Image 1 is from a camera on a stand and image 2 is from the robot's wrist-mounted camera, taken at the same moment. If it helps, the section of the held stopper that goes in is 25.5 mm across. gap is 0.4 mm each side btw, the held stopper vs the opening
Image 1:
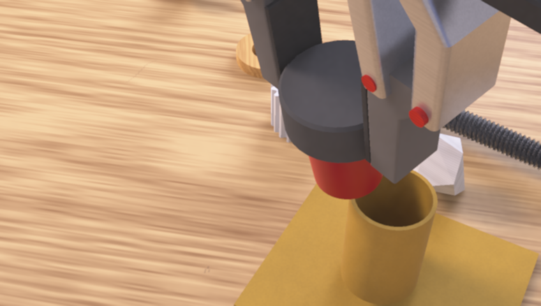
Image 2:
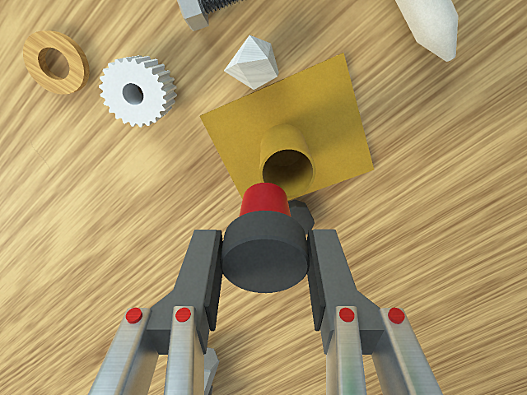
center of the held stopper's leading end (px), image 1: (348, 170)
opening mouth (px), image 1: (393, 196)
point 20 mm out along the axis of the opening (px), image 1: (401, 154)
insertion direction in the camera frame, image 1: [0.00, 0.70, 0.72]
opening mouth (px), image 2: (287, 173)
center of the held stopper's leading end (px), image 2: (265, 200)
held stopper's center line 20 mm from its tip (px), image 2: (264, 228)
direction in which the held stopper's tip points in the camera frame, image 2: [0.01, -0.62, 0.78]
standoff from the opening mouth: 10 mm
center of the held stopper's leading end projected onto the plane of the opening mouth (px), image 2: (264, 191)
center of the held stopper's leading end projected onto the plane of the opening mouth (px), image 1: (346, 190)
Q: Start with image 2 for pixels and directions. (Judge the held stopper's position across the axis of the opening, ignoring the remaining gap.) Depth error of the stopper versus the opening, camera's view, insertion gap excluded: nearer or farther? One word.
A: farther
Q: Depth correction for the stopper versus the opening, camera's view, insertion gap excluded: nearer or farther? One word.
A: nearer
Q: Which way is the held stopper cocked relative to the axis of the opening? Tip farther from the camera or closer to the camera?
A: closer
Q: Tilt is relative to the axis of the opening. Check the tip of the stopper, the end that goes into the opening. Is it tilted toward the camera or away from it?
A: Toward the camera
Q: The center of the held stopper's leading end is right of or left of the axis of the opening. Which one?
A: left
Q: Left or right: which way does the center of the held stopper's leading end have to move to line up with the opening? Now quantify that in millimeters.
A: 13 mm right
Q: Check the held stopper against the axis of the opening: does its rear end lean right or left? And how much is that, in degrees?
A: 1 deg left
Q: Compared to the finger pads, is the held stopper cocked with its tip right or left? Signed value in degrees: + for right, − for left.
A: 0
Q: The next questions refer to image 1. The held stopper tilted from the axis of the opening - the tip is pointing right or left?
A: right
